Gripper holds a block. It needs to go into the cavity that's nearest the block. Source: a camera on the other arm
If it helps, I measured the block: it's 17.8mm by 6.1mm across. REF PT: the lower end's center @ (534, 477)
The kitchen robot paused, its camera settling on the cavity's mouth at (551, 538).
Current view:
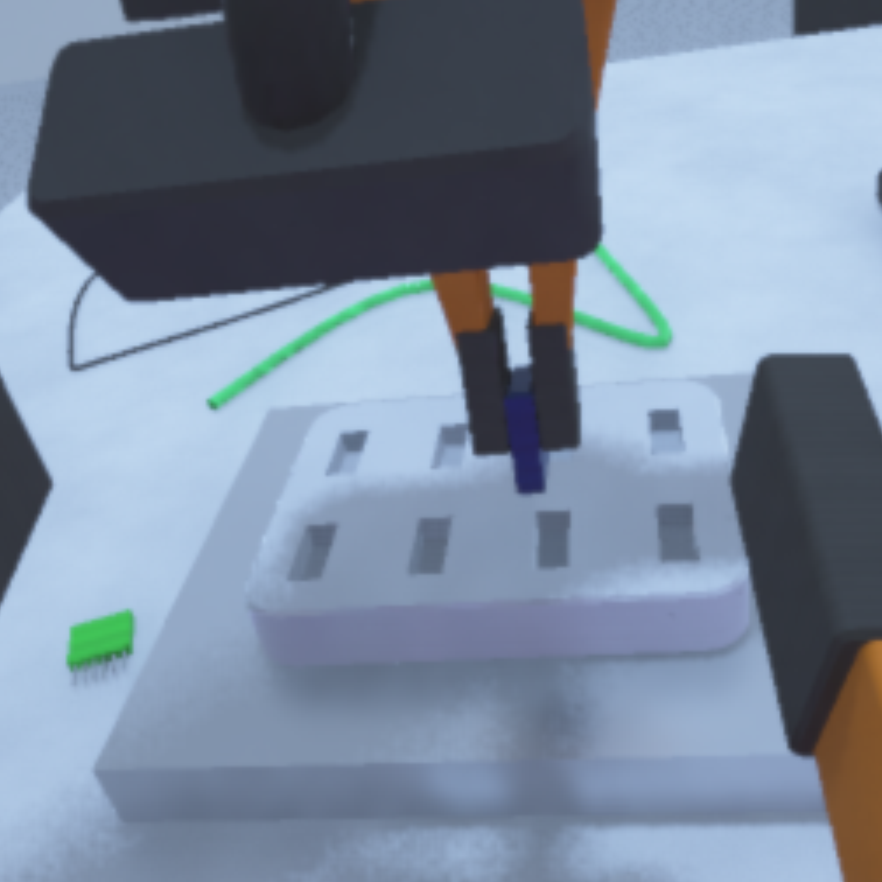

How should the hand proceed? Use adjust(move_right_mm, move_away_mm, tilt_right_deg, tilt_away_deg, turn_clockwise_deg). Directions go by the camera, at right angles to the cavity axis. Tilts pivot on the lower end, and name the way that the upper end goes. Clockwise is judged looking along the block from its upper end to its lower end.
adjust(1.9, -2.1, -1, -11, 0)
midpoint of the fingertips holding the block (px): (528, 437)
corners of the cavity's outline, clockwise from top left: (535, 511), (570, 510), (568, 567), (531, 569)
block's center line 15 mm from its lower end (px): (526, 415)
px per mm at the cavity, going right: 4.3
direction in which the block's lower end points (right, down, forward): [0.12, 0.91, 0.39]
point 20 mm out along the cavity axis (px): (541, 469)
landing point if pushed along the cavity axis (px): (542, 533)
